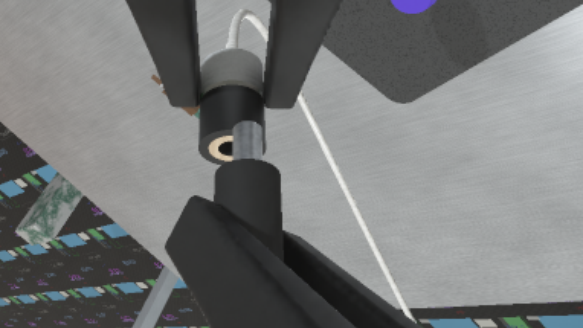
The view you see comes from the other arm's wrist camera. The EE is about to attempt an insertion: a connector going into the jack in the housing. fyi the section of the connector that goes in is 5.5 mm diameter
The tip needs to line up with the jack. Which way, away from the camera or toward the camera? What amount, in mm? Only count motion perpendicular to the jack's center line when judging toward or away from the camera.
away, 18.1 mm

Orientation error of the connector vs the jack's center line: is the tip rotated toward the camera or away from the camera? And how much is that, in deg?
away, 1°
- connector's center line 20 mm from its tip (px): [247, 221]
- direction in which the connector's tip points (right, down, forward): [0.02, -0.79, 0.62]
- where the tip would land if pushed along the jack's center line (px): [246, 98]
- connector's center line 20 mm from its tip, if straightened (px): [249, 222]
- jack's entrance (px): [232, 148]
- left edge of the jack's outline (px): [217, 148]
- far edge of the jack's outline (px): [232, 156]
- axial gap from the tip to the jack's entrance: 6.5 mm
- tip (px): [247, 126]
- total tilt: 1°
